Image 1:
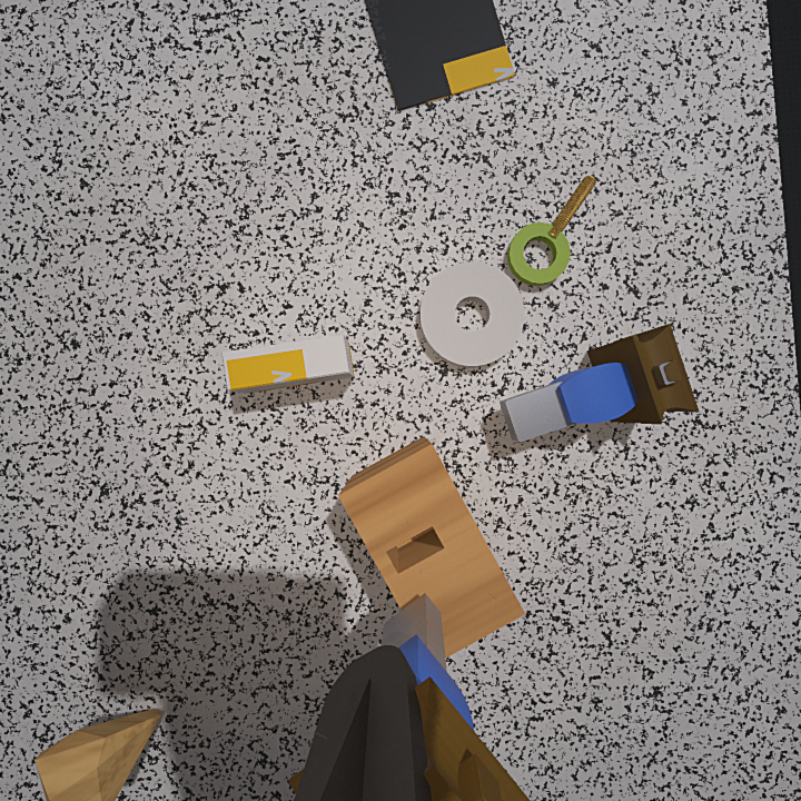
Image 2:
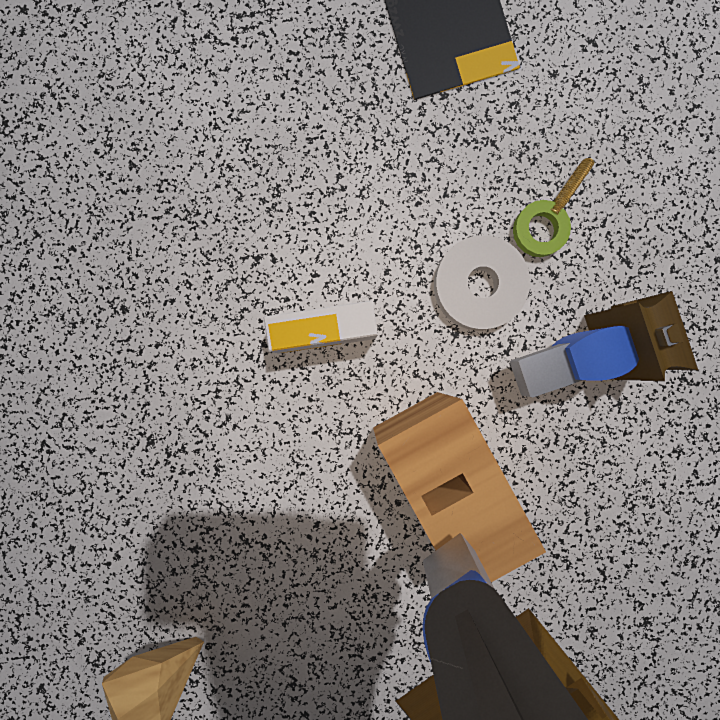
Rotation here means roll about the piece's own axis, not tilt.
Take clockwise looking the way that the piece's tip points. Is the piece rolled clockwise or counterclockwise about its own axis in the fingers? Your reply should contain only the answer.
counterclockwise

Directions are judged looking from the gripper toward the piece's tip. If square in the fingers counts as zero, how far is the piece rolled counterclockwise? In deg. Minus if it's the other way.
10

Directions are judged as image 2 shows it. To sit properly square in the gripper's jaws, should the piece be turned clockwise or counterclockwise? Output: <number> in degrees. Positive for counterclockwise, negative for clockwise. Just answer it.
-10

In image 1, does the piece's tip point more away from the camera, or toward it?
away
